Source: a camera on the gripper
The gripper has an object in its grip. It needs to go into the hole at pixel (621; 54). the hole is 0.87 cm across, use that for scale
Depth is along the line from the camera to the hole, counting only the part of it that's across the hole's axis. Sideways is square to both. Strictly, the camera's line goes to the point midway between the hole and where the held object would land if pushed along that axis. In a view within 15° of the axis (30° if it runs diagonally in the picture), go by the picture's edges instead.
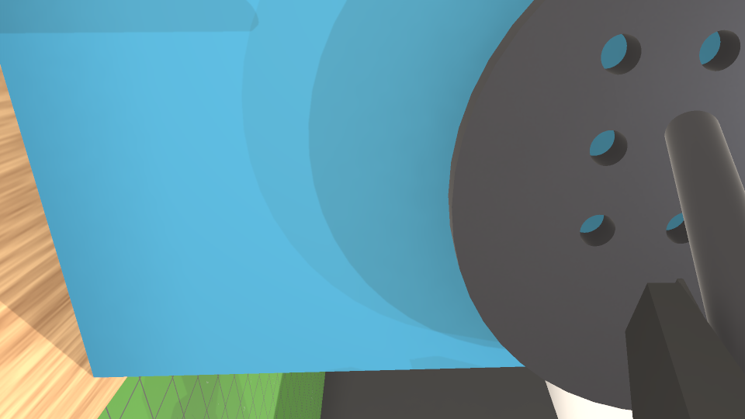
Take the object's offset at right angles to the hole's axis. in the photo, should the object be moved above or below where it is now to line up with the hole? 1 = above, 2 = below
1
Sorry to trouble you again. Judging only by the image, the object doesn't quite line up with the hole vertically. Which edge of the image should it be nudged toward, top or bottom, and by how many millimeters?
Top, 7 mm
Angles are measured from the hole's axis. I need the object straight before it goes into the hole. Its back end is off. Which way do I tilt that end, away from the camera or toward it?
Away from the camera.
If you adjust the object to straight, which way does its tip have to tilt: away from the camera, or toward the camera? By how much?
Toward the camera, 8 degrees
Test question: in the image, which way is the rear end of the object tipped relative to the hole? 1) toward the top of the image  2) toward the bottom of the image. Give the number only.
2
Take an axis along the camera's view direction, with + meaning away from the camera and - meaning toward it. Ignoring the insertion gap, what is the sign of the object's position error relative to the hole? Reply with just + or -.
+
